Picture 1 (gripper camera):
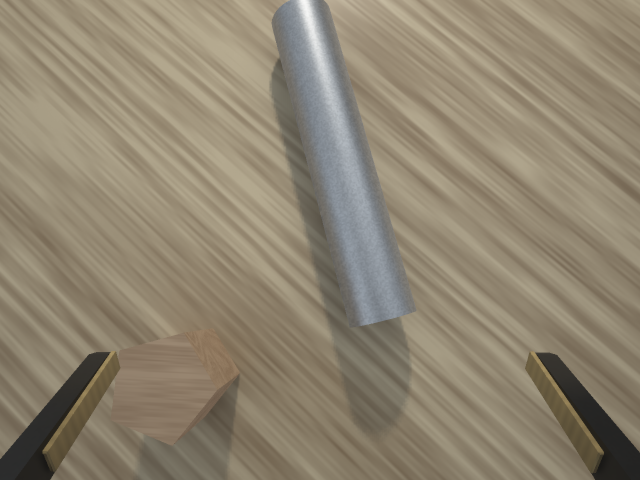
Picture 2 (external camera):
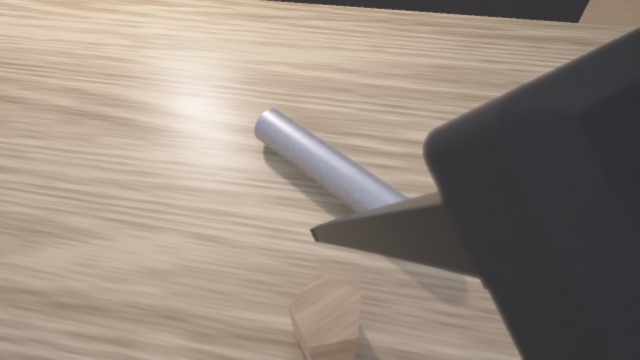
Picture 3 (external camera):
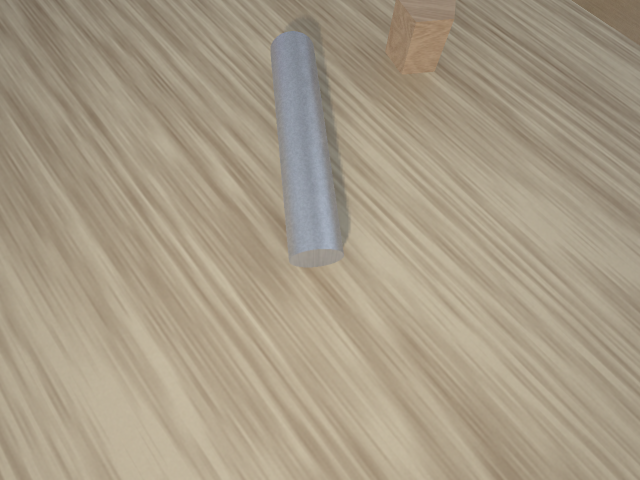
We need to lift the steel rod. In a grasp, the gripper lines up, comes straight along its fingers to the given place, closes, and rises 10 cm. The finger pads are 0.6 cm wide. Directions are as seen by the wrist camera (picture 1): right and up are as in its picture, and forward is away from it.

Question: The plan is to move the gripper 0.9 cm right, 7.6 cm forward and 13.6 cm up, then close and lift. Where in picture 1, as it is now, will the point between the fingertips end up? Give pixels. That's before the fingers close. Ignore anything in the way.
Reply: (341, 3)

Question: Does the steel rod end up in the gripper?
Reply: No.
